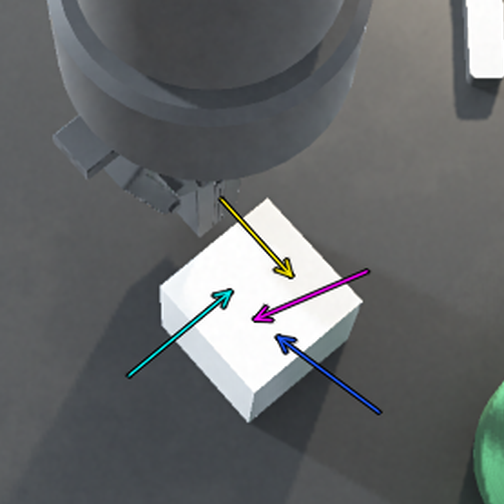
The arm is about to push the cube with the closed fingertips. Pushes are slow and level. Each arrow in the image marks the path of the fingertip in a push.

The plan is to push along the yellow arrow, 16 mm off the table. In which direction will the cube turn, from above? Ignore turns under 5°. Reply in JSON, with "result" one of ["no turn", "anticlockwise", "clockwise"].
{"result": "clockwise"}
